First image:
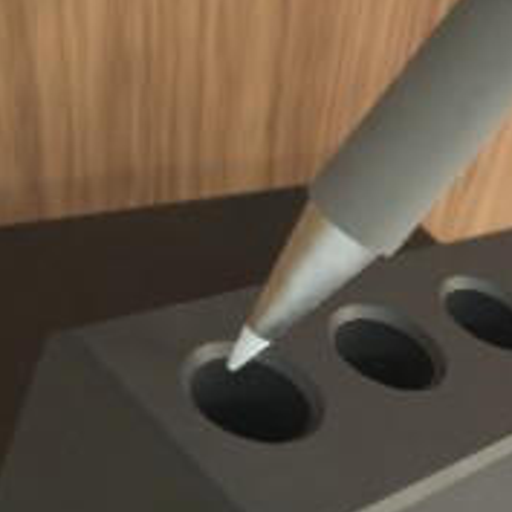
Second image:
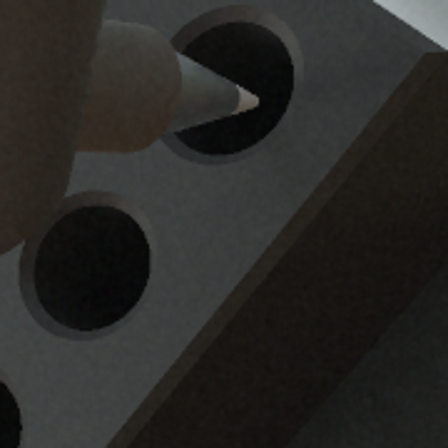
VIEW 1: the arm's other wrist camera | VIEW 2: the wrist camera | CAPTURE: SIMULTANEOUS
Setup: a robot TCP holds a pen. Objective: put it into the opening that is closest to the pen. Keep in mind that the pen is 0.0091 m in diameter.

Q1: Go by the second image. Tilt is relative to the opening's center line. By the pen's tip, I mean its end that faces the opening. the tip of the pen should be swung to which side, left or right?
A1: left

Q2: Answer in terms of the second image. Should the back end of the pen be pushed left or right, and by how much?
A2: Right, 14°

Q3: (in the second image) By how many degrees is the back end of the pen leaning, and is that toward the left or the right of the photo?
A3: 14°, toward the left.

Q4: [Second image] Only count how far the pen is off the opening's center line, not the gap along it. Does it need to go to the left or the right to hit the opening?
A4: left

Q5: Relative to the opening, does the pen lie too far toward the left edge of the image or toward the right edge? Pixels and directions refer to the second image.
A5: It lies too far toward the right edge.

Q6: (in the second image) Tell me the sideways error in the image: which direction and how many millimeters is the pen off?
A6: Right, 3 mm

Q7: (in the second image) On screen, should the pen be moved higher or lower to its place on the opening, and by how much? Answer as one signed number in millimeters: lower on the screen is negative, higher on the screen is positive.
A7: +2 mm

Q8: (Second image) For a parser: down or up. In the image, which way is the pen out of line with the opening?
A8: down

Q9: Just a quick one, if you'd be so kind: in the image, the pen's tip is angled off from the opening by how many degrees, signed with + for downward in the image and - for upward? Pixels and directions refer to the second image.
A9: -9°
